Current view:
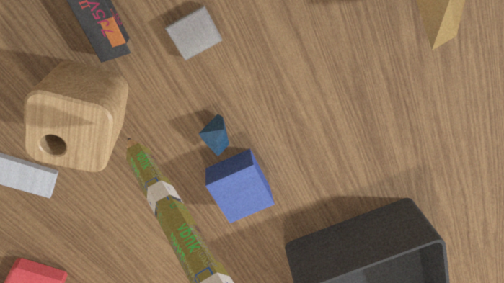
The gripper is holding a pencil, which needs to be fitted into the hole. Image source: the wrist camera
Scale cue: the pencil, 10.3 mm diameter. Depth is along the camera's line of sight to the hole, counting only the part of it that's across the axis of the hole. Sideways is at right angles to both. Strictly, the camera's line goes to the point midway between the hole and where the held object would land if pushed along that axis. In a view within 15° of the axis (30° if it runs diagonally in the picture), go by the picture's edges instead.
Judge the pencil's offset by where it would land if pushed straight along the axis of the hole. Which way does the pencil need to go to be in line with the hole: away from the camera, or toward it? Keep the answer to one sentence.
It needs to go away from the camera.

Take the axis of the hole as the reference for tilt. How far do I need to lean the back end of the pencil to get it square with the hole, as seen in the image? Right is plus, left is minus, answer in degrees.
-18.4°

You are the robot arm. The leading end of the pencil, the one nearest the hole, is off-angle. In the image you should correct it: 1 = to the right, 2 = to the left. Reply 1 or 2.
1

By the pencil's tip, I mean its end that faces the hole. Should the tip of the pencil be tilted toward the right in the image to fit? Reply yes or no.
yes

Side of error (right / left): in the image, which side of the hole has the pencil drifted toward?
Right
